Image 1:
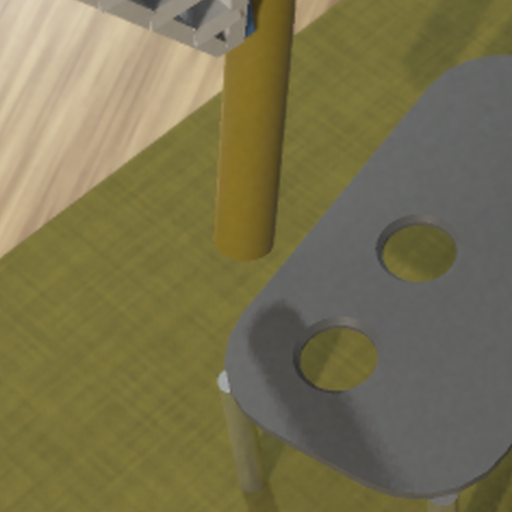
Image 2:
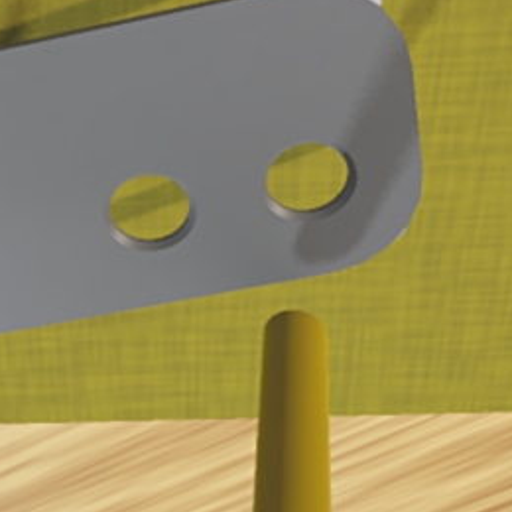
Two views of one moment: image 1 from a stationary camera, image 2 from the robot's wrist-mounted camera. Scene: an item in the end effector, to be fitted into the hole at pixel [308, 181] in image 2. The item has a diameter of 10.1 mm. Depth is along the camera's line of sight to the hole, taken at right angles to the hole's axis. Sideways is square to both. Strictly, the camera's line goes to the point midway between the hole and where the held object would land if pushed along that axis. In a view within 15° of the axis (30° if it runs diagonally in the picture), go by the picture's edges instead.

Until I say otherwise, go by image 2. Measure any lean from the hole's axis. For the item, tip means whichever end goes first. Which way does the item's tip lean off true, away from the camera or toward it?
Away
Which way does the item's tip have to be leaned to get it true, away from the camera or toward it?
Toward
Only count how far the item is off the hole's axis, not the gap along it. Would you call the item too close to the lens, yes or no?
No
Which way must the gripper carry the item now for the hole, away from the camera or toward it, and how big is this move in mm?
Toward the camera, 21.9 mm.
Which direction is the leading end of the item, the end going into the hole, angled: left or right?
right
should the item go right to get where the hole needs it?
yes
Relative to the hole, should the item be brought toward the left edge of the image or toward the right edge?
It should be brought toward the right edge.
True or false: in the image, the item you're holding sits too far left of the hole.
True
